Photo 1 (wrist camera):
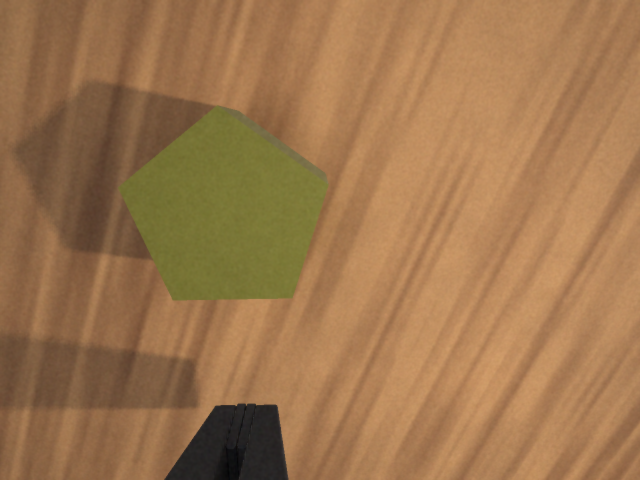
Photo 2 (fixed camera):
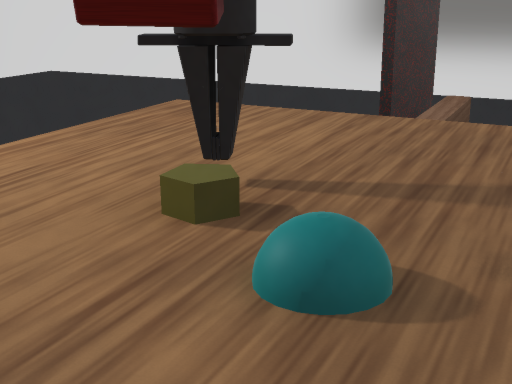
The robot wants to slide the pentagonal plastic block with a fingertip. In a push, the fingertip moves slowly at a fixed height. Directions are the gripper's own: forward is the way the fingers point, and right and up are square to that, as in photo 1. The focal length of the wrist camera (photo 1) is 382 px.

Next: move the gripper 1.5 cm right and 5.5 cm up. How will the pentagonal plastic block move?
It slides, and turns counterclockwise by about 30° (seen from above).

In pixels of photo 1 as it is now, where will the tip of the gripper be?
[303, 228]

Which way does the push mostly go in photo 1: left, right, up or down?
up

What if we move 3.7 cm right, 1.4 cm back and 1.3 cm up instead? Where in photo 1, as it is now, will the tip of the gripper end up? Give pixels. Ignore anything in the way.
[402, 427]
